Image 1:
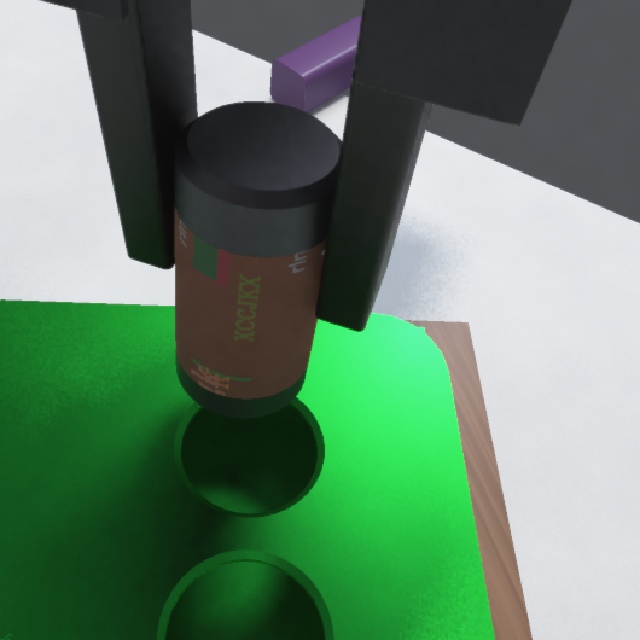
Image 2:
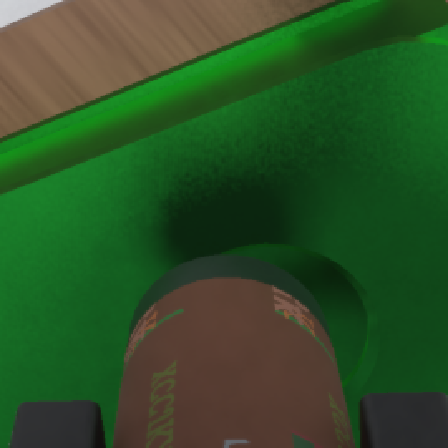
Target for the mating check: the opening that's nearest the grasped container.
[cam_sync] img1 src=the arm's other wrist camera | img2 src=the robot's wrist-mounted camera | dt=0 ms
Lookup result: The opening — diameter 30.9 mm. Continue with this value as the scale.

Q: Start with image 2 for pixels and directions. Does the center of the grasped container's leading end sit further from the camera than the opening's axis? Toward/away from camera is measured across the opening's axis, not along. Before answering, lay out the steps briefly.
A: Image 2: leading end at (228, 339), opening at (270, 338)
Image 1: leading end at (241, 369), opening at (249, 445)
Let g be the gap along the axis, d the offset away from image 2's camera, and s the offset to the right in image 2
s ≈ -6.2 mm
In image 2 it looks -0.1 mm out along the axis: 0.59 g + 0.81 d + 0.03 s = -0.1
In image 1 it looks 16.1 mm out along the axis: 0.46 g - 0.85 d - 0.26 s = 16.1
Solving: g = 13.5 mm, d = -9.7 mm
Answer: No
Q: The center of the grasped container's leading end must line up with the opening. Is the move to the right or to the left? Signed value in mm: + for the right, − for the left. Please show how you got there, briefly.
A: Leading end at (228, 339), opening at (270, 338)
Gap along the axis ≈ 13.5 mm
Pushed straight in, it lands at (226, 285)
Its miss has a component of 40.1 px to the left
Scale that way ≈ 6.46 px/mm
Offset = 40.1 / 6.46 = 6.2 mm
Answer: 6.2
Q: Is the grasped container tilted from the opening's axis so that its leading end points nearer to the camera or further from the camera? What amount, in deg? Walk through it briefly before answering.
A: If it were straight, the grasped container would be seen about 36° from end-on
It's seen about 31° from end-on
Its tail end leans 36 - 31 = 5° nearer to the camera, so its leading end points further from the camera
Answer: Further, 5°
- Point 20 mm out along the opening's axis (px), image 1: (253, 399)
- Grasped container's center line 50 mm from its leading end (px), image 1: (259, 184)
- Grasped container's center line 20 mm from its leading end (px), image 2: (231, 427)
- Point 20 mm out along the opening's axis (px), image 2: (279, 427)
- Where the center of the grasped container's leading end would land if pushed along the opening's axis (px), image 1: (239, 401)
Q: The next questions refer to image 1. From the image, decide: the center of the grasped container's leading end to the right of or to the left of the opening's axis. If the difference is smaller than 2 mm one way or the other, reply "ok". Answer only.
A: Left
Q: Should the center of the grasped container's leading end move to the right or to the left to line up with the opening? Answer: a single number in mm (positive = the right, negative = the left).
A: 2.9
